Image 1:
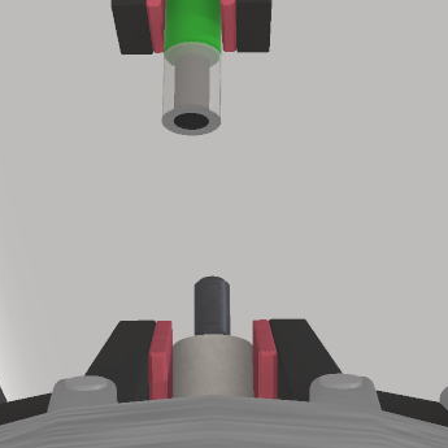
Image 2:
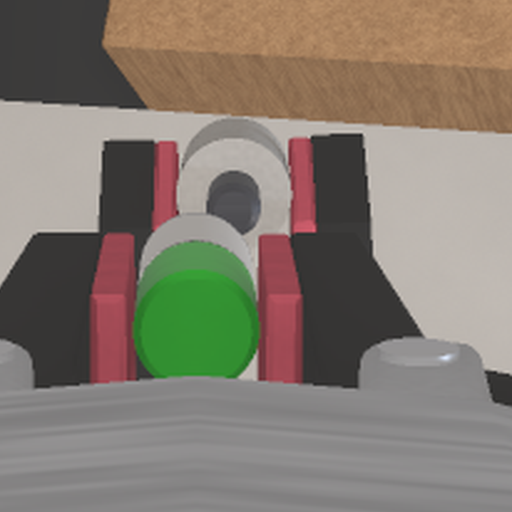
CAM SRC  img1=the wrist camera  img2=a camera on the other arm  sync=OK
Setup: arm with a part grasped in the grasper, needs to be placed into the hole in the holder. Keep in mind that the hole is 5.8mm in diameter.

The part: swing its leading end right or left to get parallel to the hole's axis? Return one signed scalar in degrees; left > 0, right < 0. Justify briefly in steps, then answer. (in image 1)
Leading end at (211, 281)
10 mm back along its center line: (212, 341)
If it were straight, that would be at (211, 342)
The difference has a component of 1.4 px right
At about 6.57 px/mm, that's 1.4 / 6.57 = 0.2 mm
Its tail end leans asin(0.2 / 10) = 1° that way, so its leading end points left
So: -1
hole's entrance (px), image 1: (191, 121)
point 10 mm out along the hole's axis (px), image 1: (190, 176)
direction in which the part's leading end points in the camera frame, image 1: [0.00, -0.93, 0.37]
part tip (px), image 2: (233, 210)
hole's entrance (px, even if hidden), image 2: (196, 267)
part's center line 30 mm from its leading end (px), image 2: (234, 171)
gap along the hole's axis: 28.1 mm
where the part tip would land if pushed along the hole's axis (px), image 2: (238, 269)
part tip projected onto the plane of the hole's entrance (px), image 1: (213, 120)
